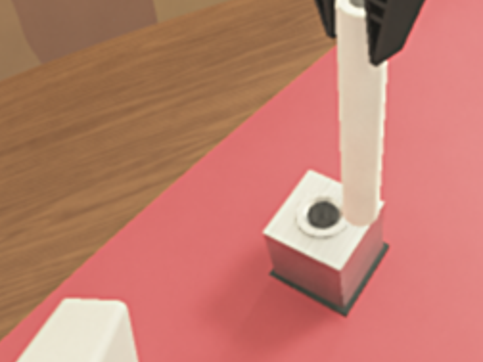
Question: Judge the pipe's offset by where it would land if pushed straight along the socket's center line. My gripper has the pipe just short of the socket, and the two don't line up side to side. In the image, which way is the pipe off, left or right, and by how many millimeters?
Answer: Right, 18.0 mm
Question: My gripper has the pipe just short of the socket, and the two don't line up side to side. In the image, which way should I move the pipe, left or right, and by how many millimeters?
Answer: Left, 18.0 mm
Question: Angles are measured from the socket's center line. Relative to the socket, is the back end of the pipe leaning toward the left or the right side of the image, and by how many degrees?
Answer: Toward the right side, 2 degrees
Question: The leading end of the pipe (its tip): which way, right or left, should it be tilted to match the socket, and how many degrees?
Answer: Right, 2°
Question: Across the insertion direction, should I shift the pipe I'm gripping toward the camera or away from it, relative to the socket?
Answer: I should shift it away from the camera.
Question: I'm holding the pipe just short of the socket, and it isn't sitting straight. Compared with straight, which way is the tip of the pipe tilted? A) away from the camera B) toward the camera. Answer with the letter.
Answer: A
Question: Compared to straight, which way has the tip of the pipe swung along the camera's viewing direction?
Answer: Away from the camera
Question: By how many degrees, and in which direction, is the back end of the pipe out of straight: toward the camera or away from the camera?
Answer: 2°, toward the camera
